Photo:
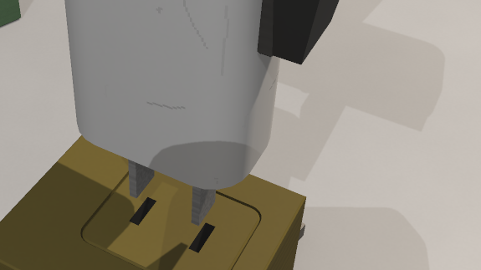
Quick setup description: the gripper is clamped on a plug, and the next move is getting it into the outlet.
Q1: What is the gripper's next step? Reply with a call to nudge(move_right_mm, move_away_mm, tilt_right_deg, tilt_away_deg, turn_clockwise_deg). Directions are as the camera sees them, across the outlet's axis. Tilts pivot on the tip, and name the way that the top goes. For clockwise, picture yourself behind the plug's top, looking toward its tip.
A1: nudge(0.0, 0.1, 0, 0, 0)
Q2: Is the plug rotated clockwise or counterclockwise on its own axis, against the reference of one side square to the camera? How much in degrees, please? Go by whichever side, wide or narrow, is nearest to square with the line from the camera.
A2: 29 degrees clockwise
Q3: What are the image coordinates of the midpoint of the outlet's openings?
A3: (172, 224)
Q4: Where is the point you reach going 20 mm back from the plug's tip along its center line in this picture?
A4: (173, 119)
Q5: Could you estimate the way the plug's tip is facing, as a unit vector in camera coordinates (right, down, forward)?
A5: [-0.02, 0.78, 0.63]
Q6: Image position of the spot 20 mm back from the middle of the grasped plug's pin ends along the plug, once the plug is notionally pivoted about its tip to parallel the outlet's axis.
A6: (173, 119)
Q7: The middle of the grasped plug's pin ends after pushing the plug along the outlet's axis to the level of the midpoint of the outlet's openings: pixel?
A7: (171, 224)
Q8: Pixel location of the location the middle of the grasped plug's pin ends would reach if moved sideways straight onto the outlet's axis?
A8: (172, 199)
